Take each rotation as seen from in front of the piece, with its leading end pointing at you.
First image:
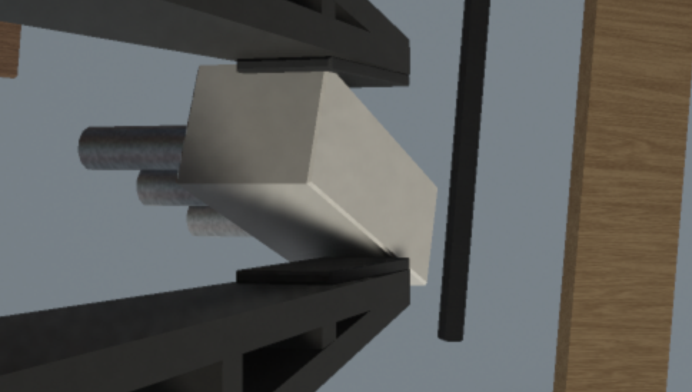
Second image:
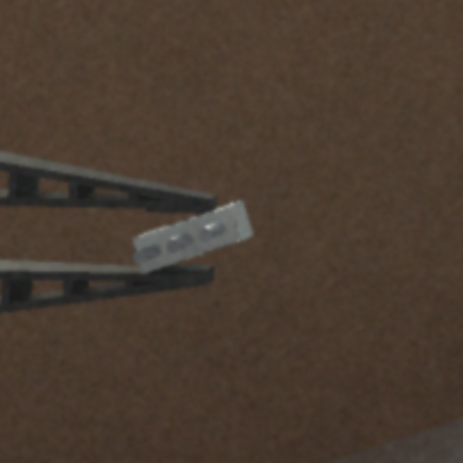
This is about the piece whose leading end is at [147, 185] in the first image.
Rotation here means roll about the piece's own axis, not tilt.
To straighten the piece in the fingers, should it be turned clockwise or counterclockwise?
clockwise
